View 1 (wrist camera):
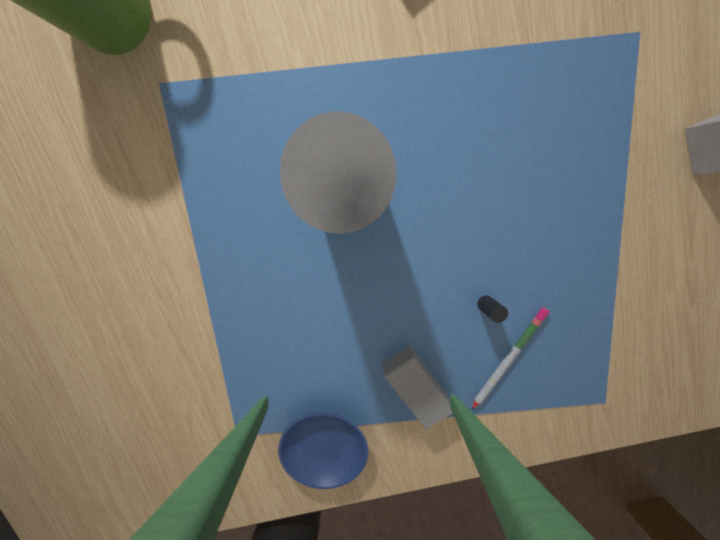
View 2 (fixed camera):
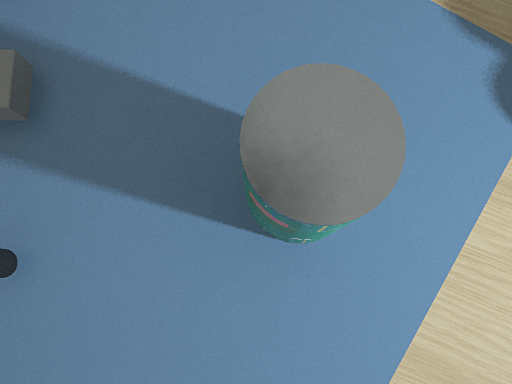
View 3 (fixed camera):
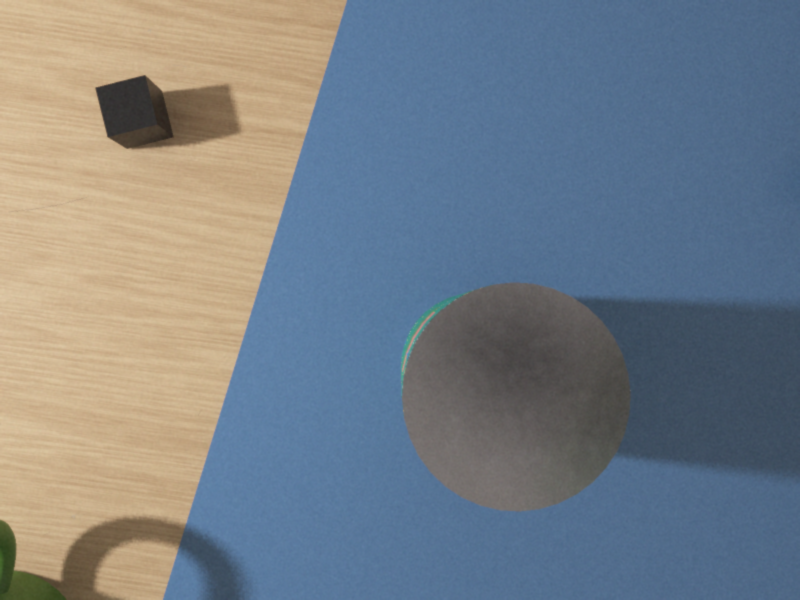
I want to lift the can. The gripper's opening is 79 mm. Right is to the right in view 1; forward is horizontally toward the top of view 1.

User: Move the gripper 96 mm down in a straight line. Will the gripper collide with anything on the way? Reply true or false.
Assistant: false
